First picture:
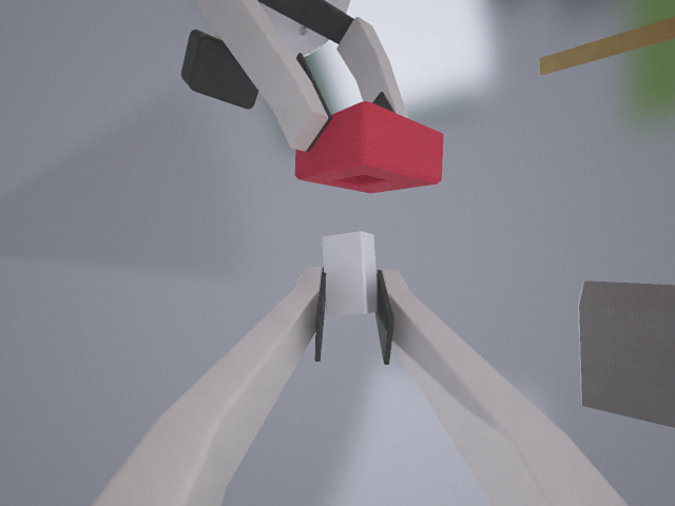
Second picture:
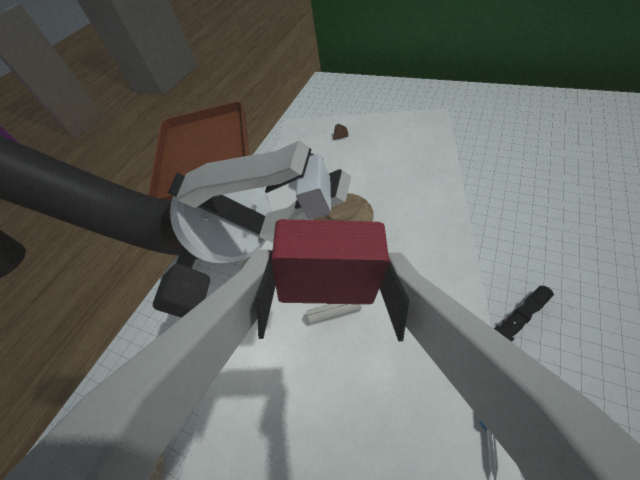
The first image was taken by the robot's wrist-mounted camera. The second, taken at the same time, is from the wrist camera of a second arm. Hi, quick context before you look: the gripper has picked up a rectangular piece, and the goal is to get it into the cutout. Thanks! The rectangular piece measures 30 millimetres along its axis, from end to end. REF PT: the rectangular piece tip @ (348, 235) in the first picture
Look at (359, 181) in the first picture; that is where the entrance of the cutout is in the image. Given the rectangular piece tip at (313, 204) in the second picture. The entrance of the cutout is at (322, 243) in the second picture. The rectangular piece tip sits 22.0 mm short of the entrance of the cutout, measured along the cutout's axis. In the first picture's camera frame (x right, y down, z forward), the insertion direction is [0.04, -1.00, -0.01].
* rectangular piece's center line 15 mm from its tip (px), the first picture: (350, 274)
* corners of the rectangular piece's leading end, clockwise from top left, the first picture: (320, 237), (361, 231), (374, 234), (336, 240)
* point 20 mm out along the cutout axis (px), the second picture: (322, 209)
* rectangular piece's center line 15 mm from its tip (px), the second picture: (314, 185)
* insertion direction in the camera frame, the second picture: [-0.01, 0.82, -0.57]
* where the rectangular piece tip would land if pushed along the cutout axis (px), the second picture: (312, 242)
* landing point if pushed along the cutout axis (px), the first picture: (350, 179)
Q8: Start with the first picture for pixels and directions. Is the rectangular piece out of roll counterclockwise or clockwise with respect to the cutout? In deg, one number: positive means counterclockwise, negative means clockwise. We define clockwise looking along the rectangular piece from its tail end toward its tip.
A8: -22
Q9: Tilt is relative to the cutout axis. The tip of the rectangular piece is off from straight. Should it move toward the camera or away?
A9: toward
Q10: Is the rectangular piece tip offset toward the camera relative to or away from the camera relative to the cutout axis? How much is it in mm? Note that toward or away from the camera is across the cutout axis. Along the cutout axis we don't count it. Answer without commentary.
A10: 2.4 mm toward
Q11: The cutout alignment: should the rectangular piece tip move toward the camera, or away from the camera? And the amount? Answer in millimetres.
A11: 2.4 mm away
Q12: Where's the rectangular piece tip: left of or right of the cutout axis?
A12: left
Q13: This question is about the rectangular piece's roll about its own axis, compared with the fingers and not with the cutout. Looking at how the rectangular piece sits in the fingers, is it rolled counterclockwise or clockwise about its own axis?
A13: counterclockwise
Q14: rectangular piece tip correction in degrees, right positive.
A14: 6
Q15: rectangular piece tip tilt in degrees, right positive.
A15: -6
